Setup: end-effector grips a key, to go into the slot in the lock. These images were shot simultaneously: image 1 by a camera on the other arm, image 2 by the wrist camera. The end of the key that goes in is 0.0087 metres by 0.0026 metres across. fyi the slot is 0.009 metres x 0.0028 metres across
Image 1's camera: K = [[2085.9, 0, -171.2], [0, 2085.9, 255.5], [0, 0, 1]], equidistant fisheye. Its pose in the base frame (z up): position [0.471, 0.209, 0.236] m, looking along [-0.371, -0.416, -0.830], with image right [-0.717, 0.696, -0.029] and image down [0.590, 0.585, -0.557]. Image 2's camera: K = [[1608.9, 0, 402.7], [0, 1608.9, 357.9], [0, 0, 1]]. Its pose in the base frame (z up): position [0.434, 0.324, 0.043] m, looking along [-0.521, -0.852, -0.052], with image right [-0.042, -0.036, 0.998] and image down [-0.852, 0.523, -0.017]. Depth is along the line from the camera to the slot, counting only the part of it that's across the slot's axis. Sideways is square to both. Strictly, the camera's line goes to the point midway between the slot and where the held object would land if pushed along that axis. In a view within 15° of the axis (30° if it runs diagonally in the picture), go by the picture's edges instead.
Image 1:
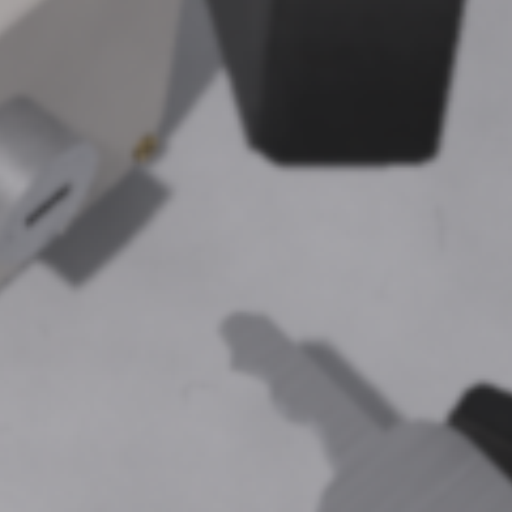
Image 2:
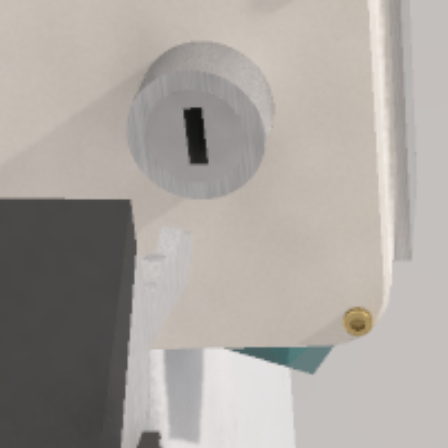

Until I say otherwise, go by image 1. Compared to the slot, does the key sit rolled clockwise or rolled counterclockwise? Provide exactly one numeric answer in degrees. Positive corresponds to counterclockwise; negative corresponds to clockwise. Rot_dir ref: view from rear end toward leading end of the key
-3.1
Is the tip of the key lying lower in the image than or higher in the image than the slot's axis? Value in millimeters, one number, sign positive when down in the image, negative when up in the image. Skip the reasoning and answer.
-2.6
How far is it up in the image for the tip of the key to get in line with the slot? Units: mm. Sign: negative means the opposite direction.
-2.6
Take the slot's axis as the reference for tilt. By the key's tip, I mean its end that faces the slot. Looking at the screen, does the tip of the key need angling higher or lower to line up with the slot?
Lower
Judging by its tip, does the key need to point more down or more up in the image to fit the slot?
down
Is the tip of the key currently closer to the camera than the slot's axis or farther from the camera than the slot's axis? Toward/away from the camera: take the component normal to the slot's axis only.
Closer
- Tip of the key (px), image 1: (226, 320)
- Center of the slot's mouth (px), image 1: (47, 205)
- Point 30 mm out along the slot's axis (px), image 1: (213, 335)
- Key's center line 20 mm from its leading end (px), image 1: (330, 426)
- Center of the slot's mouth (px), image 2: (195, 136)
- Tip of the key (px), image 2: (182, 241)
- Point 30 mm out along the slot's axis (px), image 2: (162, 229)
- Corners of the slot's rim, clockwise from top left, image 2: (182, 108), (202, 107), (208, 164), (189, 164)
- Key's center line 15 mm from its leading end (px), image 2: (154, 286)
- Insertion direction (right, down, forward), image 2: [0.04, -0.52, 0.85]
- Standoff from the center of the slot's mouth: 30.6 mm
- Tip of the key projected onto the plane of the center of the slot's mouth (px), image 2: (214, 145)
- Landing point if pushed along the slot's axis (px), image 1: (56, 188)
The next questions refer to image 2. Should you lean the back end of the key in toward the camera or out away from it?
away
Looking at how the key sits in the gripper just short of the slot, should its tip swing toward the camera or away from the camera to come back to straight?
Its tip should swing 3.4° toward the camera.
